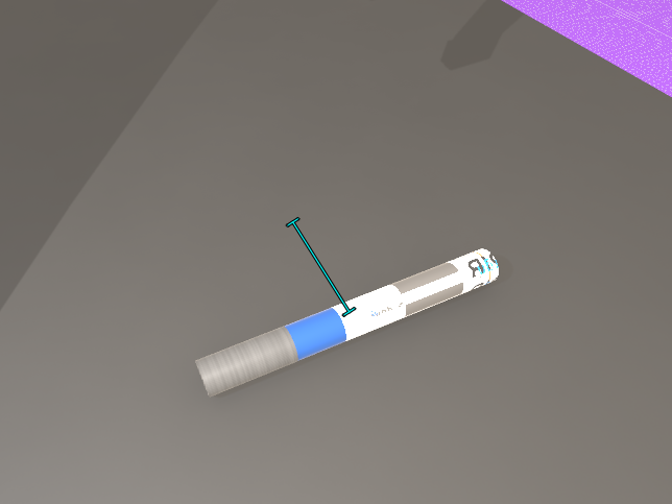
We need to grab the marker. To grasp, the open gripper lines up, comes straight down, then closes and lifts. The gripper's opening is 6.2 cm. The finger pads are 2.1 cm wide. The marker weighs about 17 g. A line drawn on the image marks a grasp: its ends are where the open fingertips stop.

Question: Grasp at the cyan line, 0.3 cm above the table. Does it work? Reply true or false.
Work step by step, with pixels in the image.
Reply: Open fingertips: [292, 222] and [349, 311]
Way in: a finger hits the marker at [379, 299].
Answer: false
